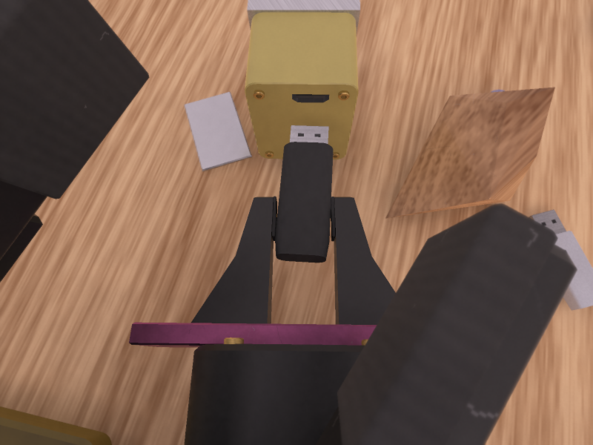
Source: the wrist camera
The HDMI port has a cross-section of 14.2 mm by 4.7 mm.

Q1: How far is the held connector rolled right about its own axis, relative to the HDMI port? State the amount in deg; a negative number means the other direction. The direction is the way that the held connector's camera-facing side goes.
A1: -1

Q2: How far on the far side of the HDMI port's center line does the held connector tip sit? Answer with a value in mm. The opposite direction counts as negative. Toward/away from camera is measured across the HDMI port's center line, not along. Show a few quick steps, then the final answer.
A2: Tip at (310, 129), HDMI port at (310, 98)
Gap along the axis ≈ 12.4 mm
Pushed straight in, it lands at (310, 102)
Its miss has a component of 3.7 px farther from the camera
Scale that way ≈ 1.73 px/mm
Offset = 3.7 / 1.73 = 2.1 mm
So: 2.1

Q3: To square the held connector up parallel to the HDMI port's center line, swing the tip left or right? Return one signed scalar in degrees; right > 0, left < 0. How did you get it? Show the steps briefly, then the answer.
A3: Tip at (310, 129)
50 mm back along its center line: (301, 256)
If it were straight, that would be at (307, 256)
The difference has a component of 6.3 px left
At about 3.03 px/mm, that's 6.3 / 3.03 = 2.1 mm
Its rear end leans asin(2.1 / 50) = 2° that way, so its tip points right
So: -2

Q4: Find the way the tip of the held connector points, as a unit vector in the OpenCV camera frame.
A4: [0.07, -0.93, 0.35]

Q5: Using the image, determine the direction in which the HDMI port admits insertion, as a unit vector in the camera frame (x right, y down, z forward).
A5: [0.03, -0.93, 0.35]

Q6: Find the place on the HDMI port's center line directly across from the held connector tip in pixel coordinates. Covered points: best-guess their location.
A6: (310, 125)

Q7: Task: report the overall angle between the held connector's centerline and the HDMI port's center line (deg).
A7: 2 deg
